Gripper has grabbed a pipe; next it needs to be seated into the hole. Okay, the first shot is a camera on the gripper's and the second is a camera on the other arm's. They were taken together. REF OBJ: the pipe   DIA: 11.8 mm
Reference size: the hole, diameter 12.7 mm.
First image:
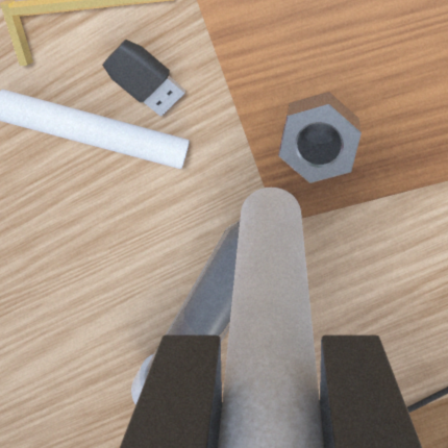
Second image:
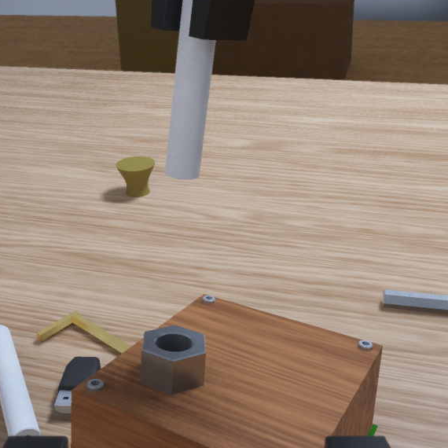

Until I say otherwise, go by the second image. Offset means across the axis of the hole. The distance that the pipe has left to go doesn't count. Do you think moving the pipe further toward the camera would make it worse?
No
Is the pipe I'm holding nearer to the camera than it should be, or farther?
It's farther than it should be.
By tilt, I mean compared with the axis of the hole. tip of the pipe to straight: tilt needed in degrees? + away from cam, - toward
-4°
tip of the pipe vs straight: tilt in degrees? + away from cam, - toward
+4°
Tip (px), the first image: (270, 215)
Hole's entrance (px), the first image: (319, 144)
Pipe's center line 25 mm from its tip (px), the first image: (270, 292)
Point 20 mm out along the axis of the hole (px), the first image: (318, 174)
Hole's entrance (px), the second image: (174, 341)
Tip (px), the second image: (182, 173)
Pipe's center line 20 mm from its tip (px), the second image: (188, 117)
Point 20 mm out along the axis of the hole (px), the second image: (177, 287)
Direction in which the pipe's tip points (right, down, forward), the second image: [-0.11, 0.95, 0.29]
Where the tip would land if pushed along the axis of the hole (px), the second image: (174, 325)
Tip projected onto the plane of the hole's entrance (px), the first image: (288, 119)
